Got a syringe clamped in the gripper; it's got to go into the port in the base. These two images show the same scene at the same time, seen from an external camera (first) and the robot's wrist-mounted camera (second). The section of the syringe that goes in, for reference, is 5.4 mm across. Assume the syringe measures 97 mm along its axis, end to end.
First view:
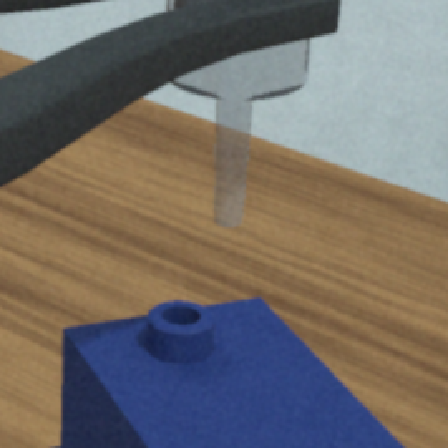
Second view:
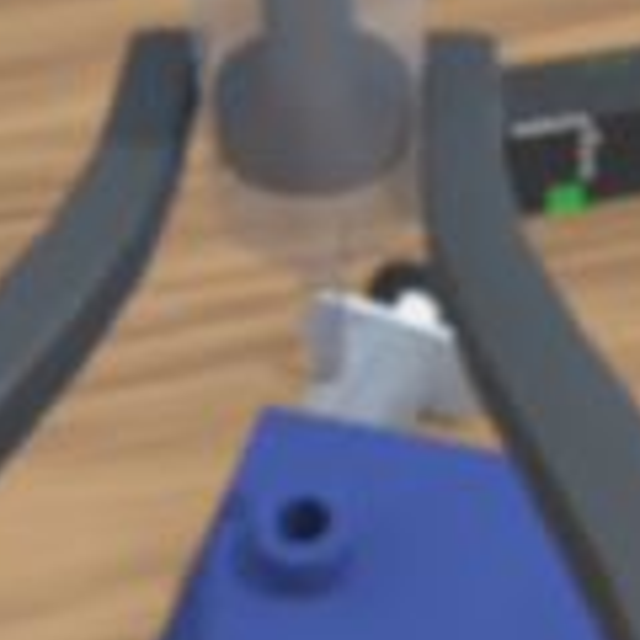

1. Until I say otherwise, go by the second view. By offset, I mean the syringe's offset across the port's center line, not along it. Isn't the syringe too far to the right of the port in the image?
Yes
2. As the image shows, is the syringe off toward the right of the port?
Yes
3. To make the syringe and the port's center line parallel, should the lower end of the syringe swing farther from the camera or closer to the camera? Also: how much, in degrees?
closer, 0.8 degrees
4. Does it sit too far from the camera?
Yes.
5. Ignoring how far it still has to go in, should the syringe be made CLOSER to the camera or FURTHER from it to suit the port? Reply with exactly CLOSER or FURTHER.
CLOSER
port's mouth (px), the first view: x=181, y=315
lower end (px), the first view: x=227, y=221
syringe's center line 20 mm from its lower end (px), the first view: x=234, y=96
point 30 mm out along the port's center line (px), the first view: x=191, y=134
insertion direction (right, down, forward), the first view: [-0.02, 0.89, 0.46]
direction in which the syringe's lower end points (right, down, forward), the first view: [-0.01, 0.89, 0.46]
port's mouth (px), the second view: x=302, y=520
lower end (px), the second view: x=327, y=368
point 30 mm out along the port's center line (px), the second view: x=289, y=303
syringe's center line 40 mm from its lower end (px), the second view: x=309, y=50
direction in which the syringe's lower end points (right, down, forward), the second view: [0.02, 0.87, 0.50]
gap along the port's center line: 15.8 mm
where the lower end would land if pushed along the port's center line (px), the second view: x=332, y=476
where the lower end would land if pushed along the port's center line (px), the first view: x=221, y=313
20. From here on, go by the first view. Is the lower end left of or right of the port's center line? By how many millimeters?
right, 6.2 mm
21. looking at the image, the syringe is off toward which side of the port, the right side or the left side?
the right side
